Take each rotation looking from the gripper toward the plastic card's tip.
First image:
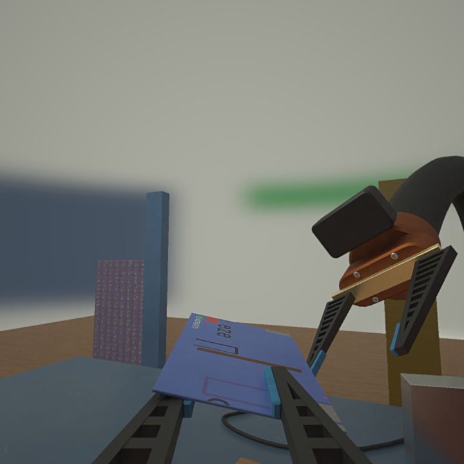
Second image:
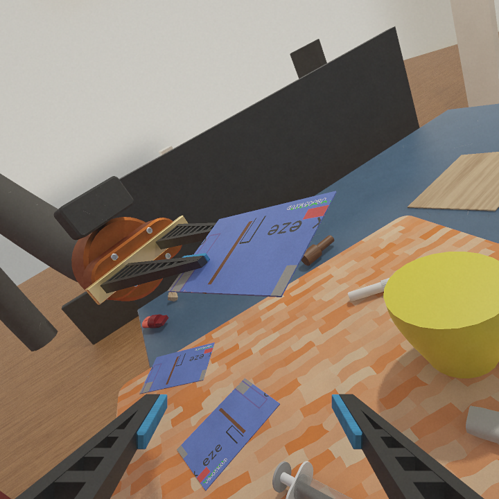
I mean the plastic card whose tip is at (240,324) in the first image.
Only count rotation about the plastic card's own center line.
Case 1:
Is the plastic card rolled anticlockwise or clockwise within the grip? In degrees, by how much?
Clockwise, 12.4°

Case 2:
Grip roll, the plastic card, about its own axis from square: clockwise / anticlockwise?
Clockwise
